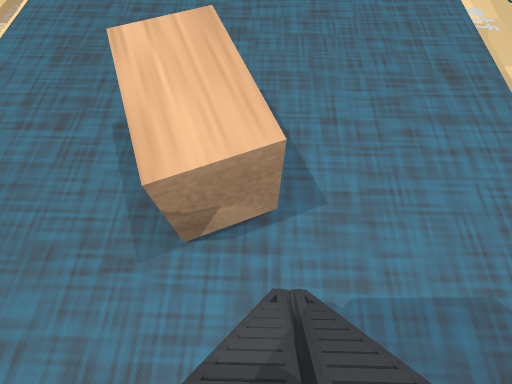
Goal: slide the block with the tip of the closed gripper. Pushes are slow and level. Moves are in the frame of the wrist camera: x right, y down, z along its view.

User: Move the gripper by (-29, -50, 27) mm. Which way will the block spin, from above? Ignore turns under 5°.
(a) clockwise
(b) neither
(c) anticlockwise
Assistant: b

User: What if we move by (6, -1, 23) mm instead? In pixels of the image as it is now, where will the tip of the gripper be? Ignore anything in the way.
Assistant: (295, 278)

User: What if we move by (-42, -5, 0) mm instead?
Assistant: (167, 286)

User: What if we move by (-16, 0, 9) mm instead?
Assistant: (243, 292)

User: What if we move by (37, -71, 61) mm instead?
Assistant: (340, 134)
